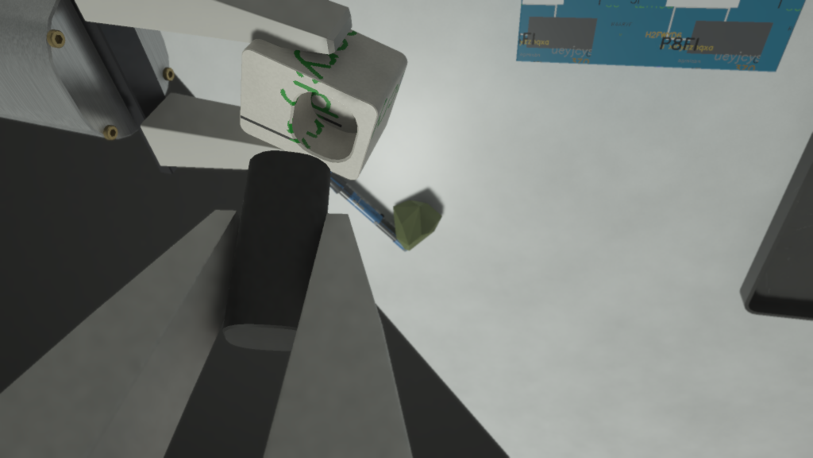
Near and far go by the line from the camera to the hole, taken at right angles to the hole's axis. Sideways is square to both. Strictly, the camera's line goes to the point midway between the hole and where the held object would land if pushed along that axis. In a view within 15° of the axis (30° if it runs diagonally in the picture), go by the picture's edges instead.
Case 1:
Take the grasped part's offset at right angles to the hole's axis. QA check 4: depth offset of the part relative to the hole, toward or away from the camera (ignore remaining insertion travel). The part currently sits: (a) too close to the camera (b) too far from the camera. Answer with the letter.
a
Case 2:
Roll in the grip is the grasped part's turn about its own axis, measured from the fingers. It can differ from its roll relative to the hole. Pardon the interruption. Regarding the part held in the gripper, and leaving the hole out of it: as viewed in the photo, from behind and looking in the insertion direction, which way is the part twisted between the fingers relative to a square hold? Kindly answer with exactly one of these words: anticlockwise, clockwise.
clockwise
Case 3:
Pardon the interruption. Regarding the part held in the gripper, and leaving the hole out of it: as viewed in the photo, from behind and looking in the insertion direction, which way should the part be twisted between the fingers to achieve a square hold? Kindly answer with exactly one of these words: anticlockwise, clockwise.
anticlockwise
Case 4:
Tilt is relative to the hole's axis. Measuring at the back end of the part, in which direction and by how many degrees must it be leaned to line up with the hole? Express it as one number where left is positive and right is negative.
+23°
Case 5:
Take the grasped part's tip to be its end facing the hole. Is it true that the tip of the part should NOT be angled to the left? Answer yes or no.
yes
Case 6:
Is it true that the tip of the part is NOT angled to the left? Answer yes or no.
no
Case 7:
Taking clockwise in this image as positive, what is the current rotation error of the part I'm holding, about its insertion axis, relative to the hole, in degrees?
-2°
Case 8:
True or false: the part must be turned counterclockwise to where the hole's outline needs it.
False
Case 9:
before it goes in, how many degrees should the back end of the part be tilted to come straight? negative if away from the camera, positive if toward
+5°
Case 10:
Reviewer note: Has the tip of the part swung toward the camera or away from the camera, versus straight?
The tip has swung 5° toward the camera.
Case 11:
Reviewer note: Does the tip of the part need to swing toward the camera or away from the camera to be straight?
The tip needs to swing 5° away from the camera.
